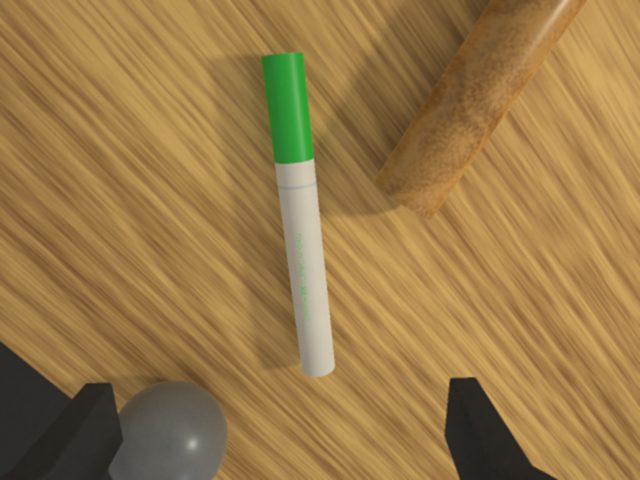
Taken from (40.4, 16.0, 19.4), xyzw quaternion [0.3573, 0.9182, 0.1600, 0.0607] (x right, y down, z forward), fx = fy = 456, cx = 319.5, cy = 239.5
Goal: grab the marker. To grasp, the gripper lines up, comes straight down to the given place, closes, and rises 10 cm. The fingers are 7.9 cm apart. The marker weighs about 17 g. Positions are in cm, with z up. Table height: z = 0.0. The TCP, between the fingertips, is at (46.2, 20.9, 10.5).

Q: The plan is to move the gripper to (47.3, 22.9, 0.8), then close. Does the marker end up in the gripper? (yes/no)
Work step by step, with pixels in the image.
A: Open fingertips: (223, 304) and (395, 302)
Their height above the table: 0.8 cm
Way in: clear.
The fingers overlap it by 0.8 cm from their tips.
Width at the pads: 1.6 cm
Once gripped, the pads press on it head-on.
Weight: about 17 g
Center of mass: (302, 228), 3.7 cm horizontally from the middle of where it's gripped
The pads can hold that.
Answer: yes

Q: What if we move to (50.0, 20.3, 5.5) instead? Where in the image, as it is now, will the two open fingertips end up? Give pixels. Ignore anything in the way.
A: (94, 365) and (314, 361)

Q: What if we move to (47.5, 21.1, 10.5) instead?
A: (87, 448) and (405, 443)
